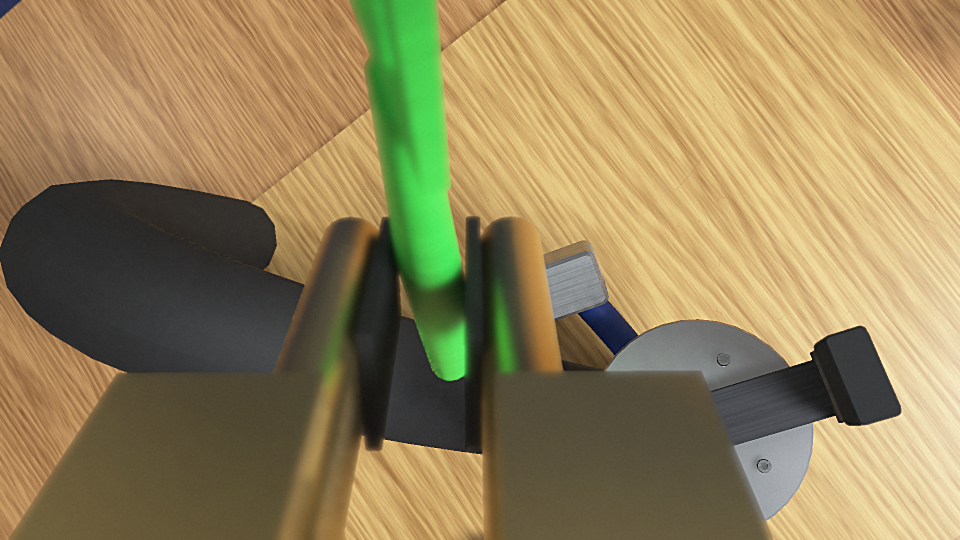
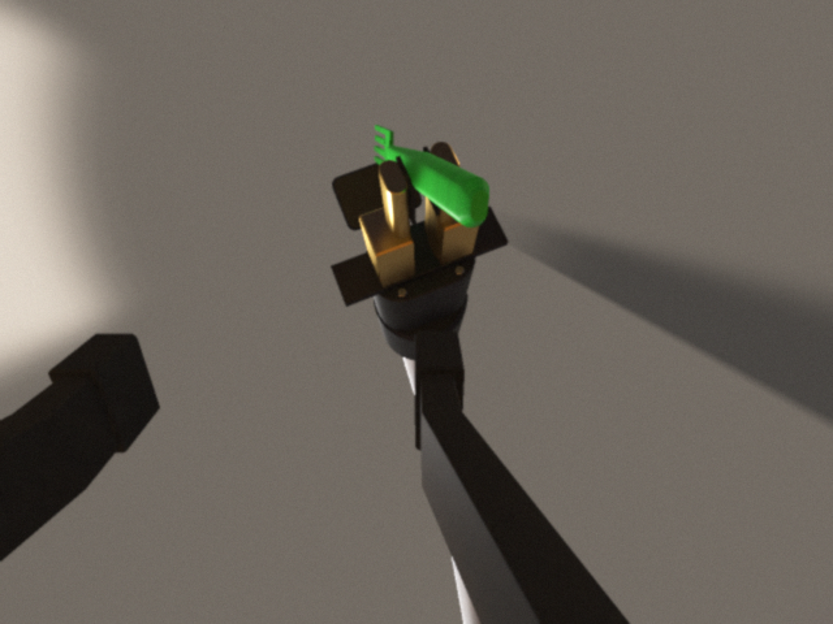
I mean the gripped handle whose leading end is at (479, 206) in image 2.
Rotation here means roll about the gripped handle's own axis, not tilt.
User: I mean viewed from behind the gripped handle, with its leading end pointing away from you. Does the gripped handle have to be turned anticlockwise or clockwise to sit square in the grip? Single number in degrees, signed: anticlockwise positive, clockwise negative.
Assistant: -20
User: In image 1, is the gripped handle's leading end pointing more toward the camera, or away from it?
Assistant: Away
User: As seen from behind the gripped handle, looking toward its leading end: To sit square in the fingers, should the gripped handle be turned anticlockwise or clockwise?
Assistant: Clockwise
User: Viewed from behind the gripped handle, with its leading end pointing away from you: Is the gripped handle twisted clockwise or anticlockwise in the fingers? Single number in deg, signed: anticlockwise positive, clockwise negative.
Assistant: 20
